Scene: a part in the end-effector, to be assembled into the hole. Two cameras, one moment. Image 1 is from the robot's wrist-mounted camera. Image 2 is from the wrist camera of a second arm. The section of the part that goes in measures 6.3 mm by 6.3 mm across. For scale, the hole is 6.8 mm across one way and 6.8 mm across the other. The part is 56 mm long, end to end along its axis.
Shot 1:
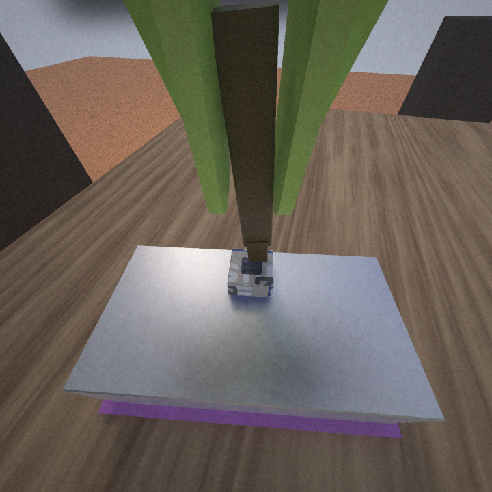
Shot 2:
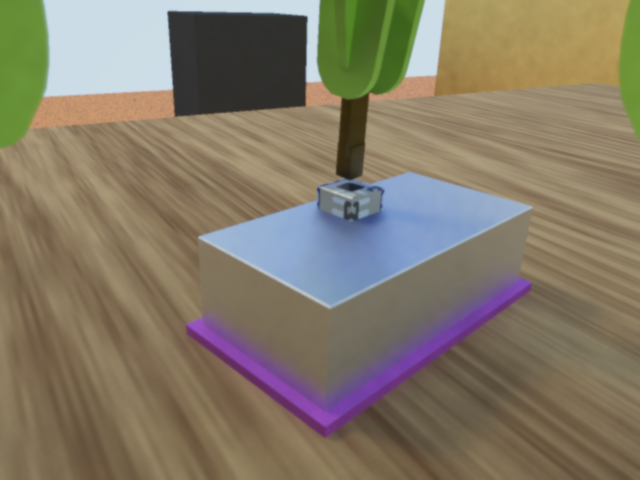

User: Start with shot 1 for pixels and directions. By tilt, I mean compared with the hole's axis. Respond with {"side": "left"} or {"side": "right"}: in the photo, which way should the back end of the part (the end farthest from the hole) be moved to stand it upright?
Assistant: {"side": "right"}
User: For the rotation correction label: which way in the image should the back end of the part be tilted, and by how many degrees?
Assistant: Right, 4°
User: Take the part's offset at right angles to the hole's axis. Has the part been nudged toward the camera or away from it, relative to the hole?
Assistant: Away from it
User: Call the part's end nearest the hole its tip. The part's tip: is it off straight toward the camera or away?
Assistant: Away, by 5°.
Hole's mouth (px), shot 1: (251, 265)
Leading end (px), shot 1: (258, 254)
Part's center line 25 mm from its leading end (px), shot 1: (254, 197)
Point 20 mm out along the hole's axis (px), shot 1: (252, 222)
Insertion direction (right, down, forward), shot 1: [0.00, 0.65, 0.76]
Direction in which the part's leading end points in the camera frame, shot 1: [0.08, 0.58, 0.81]
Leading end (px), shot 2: (349, 175)
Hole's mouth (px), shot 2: (350, 186)
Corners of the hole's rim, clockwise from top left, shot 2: (335, 186), (350, 182), (366, 187), (351, 191)
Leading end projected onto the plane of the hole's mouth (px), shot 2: (348, 183)
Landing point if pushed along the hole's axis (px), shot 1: (257, 259)
